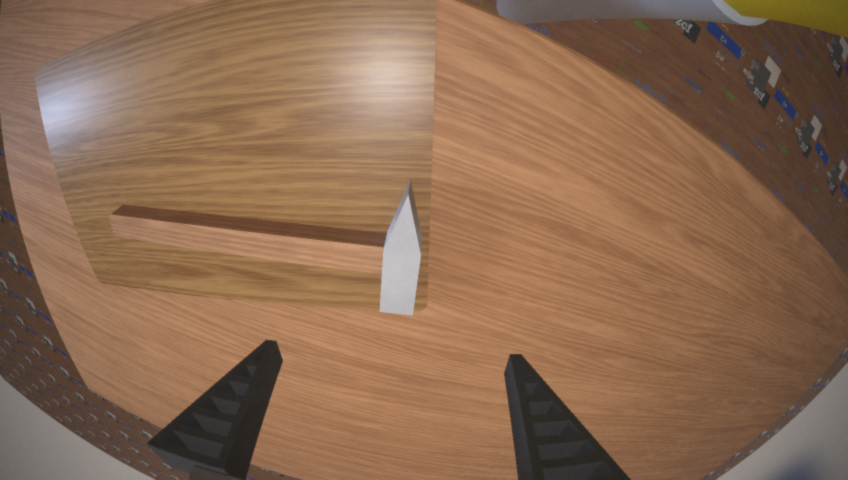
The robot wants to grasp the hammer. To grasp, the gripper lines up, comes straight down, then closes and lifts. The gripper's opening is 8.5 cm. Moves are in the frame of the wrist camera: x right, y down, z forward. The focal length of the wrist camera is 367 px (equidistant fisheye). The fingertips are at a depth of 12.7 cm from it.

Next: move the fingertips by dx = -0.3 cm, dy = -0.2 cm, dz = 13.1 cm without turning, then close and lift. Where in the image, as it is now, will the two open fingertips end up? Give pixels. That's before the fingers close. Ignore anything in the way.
(344, 295) and (462, 300)

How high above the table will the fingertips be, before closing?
0.8 cm

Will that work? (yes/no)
yes
